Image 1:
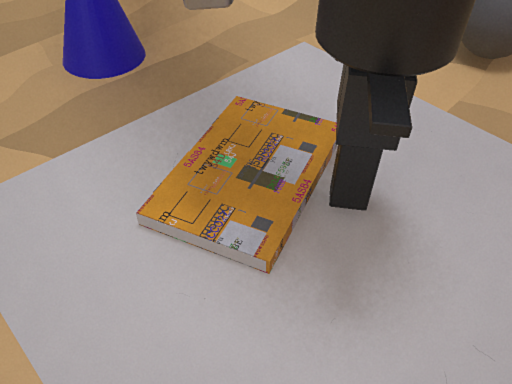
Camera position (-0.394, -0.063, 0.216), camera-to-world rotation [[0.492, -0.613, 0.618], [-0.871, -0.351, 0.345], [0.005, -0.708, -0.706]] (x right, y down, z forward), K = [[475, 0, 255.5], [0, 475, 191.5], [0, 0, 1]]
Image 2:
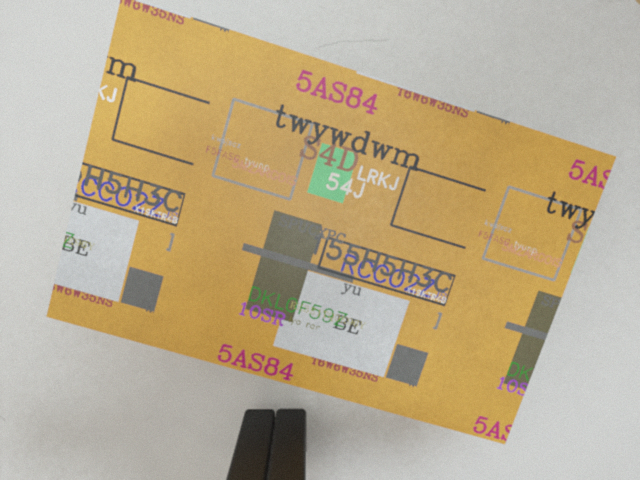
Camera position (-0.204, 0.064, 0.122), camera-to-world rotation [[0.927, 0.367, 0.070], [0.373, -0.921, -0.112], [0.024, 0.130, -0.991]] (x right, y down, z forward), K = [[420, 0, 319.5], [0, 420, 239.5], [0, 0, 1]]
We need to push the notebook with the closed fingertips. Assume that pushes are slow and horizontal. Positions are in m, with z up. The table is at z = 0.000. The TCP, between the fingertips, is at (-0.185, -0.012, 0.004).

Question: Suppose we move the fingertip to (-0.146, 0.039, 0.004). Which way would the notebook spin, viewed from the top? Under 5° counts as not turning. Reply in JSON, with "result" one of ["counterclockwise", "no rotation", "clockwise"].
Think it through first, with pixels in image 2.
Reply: The push goes from (275, 443) to (460, 337).
In image 2, it goes mostly right.
The center of mass is at (327, 234).
The push's line passes below the center of mass.
Pushing right, below the center of mass, turns it counterclockwise.
Answer: {"result": "counterclockwise"}

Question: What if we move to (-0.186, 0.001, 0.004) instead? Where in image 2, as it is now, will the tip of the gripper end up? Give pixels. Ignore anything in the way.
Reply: (288, 404)
